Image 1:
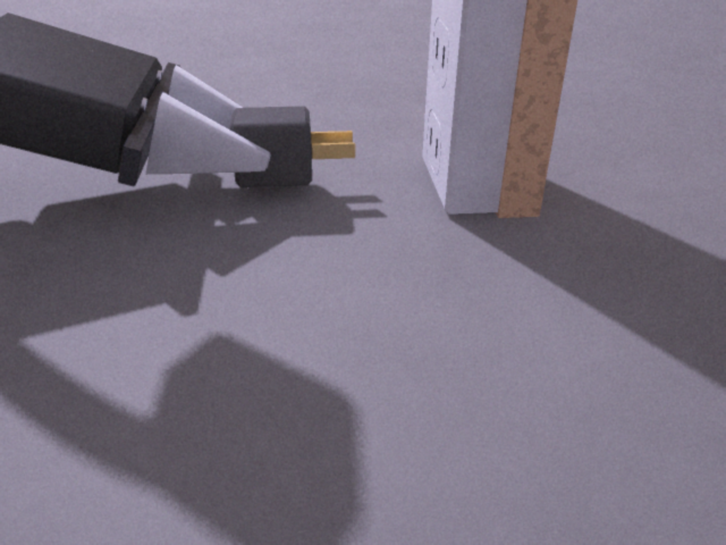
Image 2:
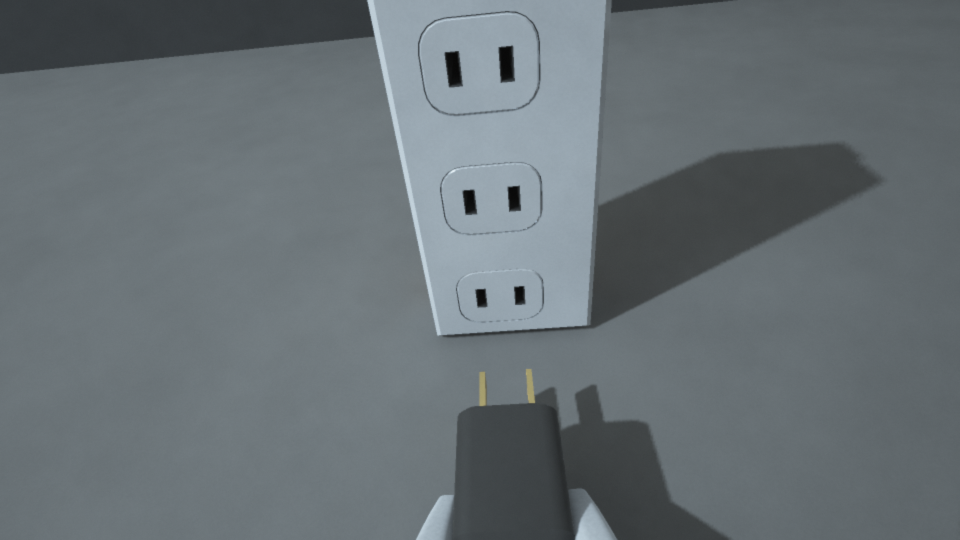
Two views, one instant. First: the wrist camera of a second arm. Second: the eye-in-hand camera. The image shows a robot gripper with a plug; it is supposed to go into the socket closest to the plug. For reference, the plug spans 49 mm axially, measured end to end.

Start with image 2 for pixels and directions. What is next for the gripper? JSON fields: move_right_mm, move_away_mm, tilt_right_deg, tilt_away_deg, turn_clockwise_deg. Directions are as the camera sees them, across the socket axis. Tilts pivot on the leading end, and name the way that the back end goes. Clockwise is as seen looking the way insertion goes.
{"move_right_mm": -0.4, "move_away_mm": 0.4, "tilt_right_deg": 0, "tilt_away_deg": 0, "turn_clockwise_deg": 0}
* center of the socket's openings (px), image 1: (433, 142)
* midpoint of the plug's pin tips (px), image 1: (354, 144)
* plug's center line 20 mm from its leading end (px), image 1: (305, 145)
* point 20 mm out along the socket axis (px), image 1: (386, 143)
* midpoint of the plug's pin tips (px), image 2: (506, 376)
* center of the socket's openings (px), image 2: (500, 297)
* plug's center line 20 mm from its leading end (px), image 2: (509, 441)
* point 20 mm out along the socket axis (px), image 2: (502, 341)
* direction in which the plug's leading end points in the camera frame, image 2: [0.00, -0.63, 0.78]
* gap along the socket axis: 33.6 mm
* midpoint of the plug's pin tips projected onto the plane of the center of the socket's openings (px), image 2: (501, 296)
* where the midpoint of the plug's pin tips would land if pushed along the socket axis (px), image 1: (433, 141)
